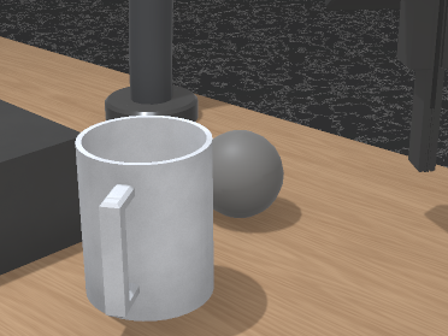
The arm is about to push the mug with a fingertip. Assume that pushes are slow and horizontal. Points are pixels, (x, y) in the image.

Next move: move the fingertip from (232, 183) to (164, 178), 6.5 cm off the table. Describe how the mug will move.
It slides, and turns counterclockwise by about 25° (seen from above).
